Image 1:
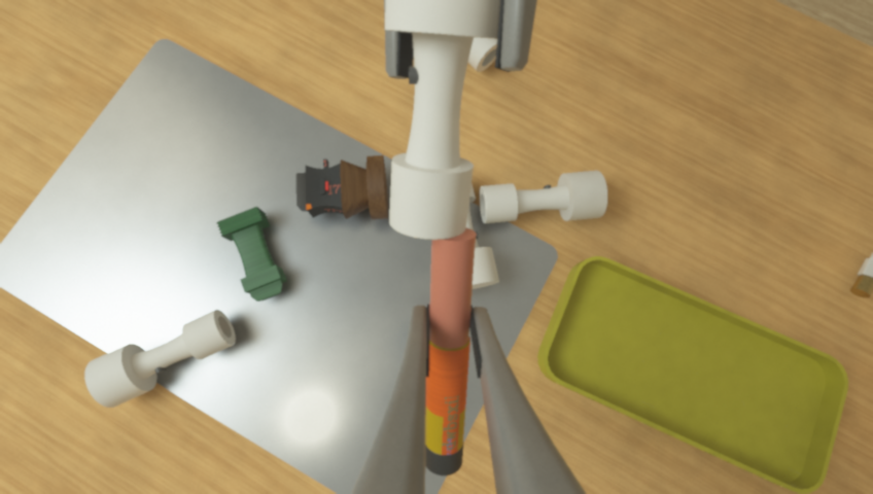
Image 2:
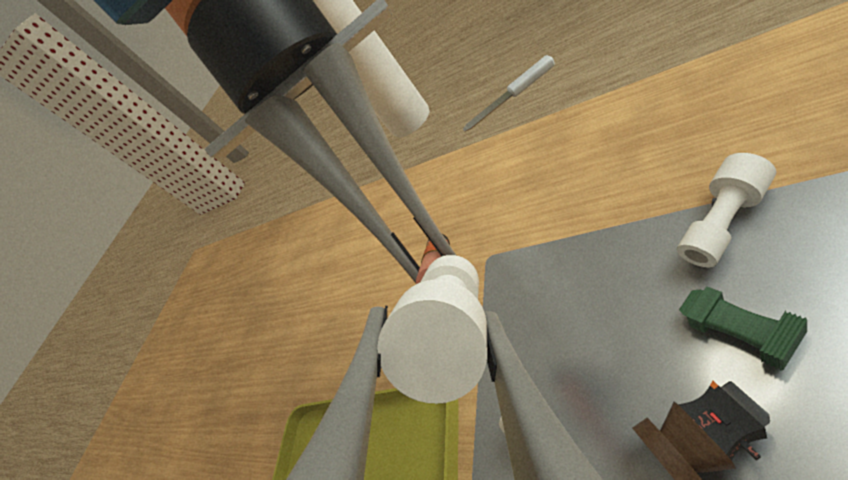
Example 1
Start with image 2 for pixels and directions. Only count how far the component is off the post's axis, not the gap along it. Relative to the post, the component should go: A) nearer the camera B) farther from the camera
B
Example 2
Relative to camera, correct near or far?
Far
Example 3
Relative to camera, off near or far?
Near
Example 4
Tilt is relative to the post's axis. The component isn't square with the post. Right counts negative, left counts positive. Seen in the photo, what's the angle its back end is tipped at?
4°
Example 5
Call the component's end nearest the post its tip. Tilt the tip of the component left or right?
Left
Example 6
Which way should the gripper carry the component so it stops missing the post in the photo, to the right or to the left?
It should carry it to the left.
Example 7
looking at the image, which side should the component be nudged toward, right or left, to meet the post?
left
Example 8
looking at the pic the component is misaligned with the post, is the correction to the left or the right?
to the left
